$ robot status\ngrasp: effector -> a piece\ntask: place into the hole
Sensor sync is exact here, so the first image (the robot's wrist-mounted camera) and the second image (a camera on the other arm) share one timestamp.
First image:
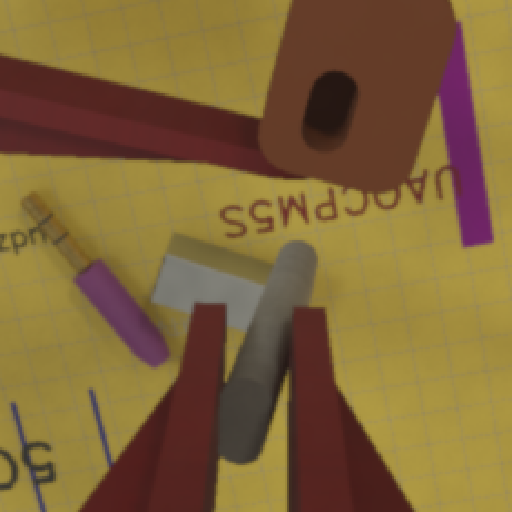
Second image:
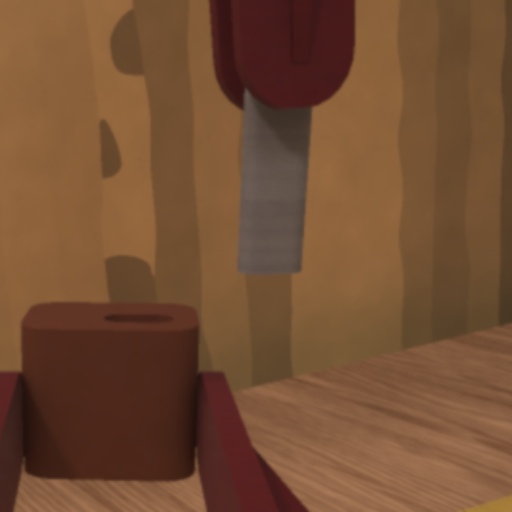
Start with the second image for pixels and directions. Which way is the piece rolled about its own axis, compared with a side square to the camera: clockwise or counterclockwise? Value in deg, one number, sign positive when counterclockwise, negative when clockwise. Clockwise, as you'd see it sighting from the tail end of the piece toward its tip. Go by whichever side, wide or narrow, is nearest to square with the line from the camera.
13

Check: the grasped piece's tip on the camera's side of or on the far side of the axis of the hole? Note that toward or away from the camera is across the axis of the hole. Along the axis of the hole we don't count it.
far side

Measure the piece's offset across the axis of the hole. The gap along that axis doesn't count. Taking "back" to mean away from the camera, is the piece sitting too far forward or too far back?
too far back

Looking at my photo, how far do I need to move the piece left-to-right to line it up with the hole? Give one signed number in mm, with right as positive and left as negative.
-26.5 mm

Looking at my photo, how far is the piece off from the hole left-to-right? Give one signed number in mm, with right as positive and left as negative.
+26.5 mm

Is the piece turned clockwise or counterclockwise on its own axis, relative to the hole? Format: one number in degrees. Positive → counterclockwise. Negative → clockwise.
6

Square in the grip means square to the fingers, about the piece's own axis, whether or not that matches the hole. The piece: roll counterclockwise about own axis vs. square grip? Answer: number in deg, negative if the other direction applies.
-6

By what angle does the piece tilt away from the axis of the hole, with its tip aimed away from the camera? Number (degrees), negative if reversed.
5

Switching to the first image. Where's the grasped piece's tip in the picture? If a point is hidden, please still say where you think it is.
(295, 275)

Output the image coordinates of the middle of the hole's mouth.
(329, 112)

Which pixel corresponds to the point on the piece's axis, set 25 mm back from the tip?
(274, 332)

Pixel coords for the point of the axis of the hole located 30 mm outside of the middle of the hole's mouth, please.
(326, 166)

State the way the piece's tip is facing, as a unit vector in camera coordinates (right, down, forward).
[0.15, -0.38, 0.91]

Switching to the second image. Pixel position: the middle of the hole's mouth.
(138, 318)

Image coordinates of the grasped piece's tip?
(269, 270)

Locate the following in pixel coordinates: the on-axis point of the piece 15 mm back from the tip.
(273, 196)

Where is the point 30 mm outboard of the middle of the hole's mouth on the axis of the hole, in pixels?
(140, 170)

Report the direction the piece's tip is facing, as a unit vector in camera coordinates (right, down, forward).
[0.01, 0.94, 0.35]

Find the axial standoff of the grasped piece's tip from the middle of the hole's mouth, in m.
0.0102

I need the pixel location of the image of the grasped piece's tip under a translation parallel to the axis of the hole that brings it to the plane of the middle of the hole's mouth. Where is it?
(266, 318)

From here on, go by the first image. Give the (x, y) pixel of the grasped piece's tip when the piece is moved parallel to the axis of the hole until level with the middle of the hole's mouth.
(297, 253)
